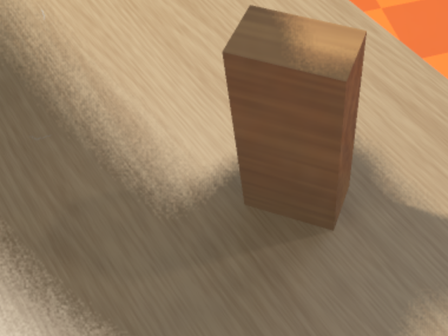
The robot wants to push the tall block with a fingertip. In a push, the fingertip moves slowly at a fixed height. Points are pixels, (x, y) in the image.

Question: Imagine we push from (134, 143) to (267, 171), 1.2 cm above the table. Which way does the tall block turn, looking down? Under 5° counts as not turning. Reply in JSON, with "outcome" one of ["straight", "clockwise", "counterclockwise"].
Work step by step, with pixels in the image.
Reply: In the image, it goes mostly right.
The center of mass is at (296, 130). Projected to the push's height, it's at (297, 177).
The push's line passes through the center of mass.
Pushing right, through the center of mass, slides it with almost no turn.
Answer: {"outcome": "straight"}
